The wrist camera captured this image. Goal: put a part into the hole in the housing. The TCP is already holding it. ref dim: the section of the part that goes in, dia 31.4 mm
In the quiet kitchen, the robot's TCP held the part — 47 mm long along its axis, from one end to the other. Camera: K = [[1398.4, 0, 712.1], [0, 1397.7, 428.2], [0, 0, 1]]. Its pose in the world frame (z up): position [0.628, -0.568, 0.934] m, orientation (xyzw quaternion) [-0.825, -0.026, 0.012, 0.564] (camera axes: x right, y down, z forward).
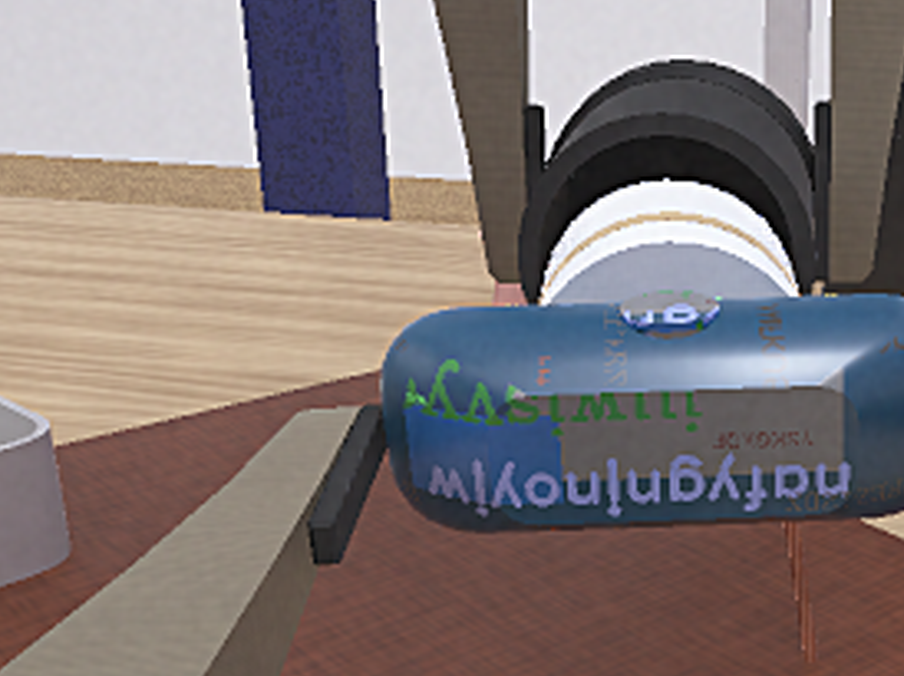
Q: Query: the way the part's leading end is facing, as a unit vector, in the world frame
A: [-0.09, 0.99, 0.04]

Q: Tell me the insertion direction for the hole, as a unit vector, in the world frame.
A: [0.00, 1.00, 0.04]

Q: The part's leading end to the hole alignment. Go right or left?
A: Left

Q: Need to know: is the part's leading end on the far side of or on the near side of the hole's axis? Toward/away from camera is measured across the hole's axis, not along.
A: Far side

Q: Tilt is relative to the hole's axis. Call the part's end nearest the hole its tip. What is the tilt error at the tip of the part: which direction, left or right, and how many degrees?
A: Left, 5°

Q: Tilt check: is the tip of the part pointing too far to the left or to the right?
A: left

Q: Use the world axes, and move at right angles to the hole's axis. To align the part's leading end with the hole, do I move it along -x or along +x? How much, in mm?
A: 1 mm -x

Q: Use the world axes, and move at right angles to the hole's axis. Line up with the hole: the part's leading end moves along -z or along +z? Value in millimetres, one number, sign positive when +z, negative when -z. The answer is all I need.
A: 2

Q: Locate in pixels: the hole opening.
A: [665, 263]

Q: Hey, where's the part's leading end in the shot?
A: [669, 301]

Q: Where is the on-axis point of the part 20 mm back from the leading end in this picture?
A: [671, 357]

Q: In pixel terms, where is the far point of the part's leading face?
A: [639, 407]

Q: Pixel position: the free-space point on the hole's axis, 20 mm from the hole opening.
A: [651, 311]

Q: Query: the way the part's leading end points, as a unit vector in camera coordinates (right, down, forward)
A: [-0.04, -0.40, 0.92]

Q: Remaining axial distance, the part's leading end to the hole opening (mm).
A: 11 mm

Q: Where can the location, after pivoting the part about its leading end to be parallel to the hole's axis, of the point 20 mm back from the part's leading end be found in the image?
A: [654, 357]

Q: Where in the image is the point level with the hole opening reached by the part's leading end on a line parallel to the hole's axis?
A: [676, 275]
